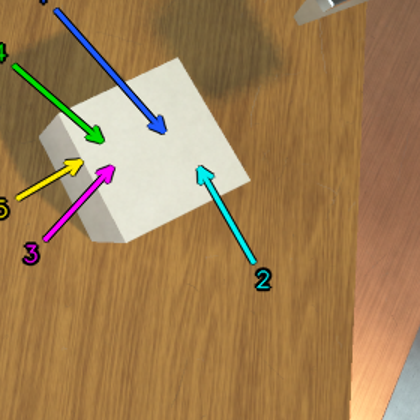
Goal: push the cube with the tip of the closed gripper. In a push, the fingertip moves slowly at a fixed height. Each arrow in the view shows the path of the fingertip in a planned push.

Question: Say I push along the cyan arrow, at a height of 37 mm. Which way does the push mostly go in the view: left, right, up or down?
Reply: up

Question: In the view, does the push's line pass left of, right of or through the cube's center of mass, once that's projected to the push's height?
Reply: Right of it

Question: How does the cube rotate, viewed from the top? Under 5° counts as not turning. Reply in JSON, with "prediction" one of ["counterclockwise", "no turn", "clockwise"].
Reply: {"prediction": "counterclockwise"}
